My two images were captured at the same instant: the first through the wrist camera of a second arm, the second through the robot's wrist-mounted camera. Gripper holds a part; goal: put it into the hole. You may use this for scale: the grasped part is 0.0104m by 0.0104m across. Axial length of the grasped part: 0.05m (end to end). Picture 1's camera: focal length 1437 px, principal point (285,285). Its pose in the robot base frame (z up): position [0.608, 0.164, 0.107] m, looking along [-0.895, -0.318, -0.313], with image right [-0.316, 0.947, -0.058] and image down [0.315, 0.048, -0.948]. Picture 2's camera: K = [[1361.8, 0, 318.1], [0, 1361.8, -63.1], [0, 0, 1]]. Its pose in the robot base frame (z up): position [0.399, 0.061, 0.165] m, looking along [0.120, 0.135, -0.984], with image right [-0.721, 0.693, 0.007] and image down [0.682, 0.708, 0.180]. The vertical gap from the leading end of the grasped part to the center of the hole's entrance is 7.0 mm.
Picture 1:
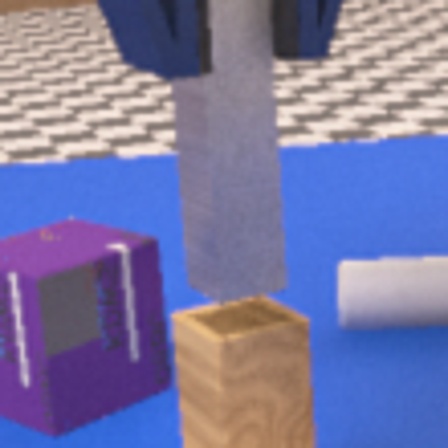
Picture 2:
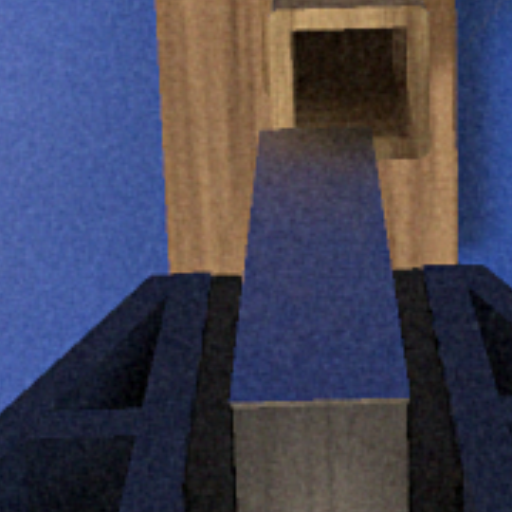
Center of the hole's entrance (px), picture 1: (239,316)
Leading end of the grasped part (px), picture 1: (237,288)
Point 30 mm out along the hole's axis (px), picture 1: (225,115)
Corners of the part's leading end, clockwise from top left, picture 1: (187,286), (252,272), (287,290), (220,305)
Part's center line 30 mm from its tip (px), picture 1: (221,75)
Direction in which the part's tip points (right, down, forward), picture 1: [0.06, 0.95, 0.31]
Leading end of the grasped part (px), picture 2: (317,180)
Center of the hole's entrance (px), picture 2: (350,85)
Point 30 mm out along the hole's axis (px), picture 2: (362,197)
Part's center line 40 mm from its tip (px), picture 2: (320,398)
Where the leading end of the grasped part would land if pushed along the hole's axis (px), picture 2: (316,154)
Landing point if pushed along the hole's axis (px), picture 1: (240,335)
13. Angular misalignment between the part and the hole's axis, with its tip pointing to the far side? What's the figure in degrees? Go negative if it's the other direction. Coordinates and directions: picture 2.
0
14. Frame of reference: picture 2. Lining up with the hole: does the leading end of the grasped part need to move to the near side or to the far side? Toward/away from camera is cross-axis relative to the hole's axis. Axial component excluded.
Near side
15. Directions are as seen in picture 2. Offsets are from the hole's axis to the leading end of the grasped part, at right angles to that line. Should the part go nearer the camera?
Yes
